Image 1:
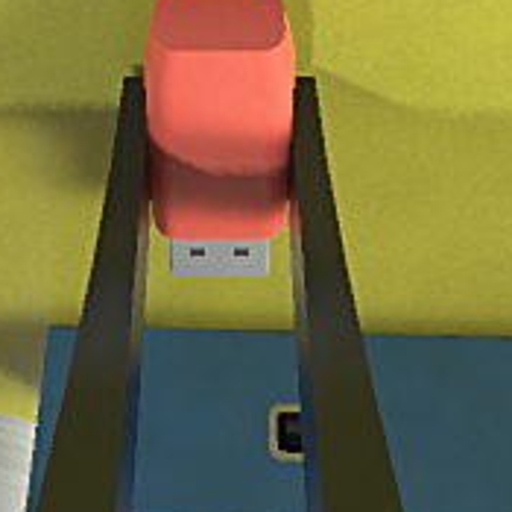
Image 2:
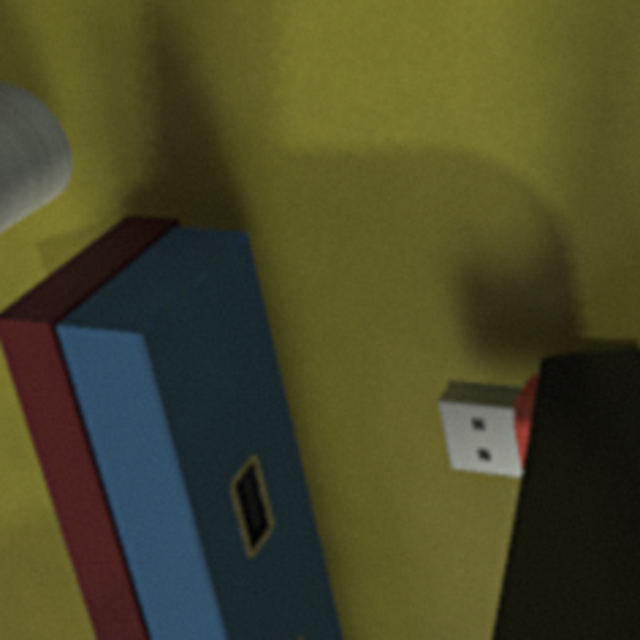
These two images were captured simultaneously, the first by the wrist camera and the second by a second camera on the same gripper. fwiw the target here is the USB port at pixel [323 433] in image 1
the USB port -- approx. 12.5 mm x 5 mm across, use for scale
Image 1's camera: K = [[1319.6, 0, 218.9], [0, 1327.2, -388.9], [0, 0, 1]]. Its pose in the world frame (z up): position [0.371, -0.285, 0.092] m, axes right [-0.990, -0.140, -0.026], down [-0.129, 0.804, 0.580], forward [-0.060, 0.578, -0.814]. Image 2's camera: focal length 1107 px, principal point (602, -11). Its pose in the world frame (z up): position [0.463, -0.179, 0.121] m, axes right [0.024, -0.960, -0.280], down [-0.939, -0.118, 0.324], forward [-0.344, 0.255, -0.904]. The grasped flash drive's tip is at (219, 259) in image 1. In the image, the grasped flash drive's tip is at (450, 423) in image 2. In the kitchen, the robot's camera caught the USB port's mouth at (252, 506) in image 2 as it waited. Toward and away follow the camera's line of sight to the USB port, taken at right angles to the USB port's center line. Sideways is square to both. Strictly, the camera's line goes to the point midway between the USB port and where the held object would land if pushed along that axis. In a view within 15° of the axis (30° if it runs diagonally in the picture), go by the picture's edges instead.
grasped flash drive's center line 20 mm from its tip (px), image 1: (219, 166)
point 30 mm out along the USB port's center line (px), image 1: (334, 320)
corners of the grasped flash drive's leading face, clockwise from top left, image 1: (171, 241), (267, 241), (268, 277), (170, 277)
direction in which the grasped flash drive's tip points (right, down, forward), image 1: [0.00, 0.81, 0.58]
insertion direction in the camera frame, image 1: [0.00, 0.81, 0.58]
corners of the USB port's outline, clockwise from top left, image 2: (253, 460), (270, 526), (251, 552), (234, 484)
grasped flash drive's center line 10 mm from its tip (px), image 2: (515, 431)
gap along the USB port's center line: 32 mm
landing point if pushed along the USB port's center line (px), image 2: (255, 401)
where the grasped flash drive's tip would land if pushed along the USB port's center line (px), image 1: (219, 384)
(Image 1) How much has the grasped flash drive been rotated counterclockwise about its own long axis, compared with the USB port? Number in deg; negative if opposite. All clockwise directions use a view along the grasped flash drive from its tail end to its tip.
1.5
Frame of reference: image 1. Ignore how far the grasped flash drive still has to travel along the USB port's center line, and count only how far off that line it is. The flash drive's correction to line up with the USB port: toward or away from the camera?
Toward
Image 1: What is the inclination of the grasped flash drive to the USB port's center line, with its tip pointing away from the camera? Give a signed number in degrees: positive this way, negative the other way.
0.0
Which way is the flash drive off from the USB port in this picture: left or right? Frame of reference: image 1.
left
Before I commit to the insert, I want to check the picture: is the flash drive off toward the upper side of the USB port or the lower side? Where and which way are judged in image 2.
It's off toward the upper side in the picture.
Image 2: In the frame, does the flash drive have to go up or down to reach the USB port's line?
It has to go down in the frame.
